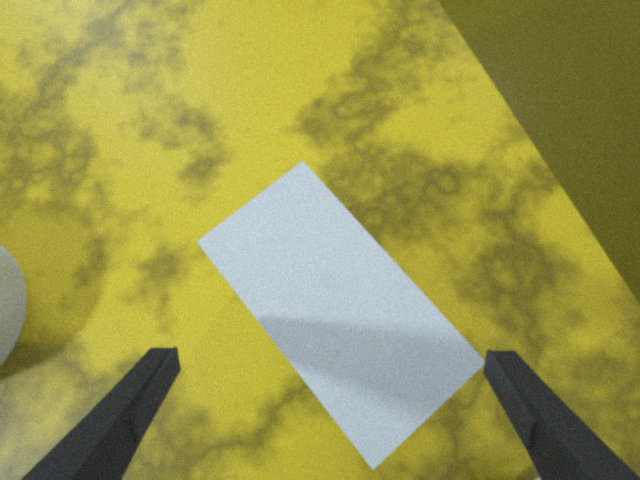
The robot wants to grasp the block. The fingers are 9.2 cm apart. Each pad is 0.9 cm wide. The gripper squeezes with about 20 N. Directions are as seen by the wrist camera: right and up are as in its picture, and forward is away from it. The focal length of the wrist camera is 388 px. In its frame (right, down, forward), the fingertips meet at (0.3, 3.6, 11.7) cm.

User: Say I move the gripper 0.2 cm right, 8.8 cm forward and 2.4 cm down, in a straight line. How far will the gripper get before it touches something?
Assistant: About 1.9 cm
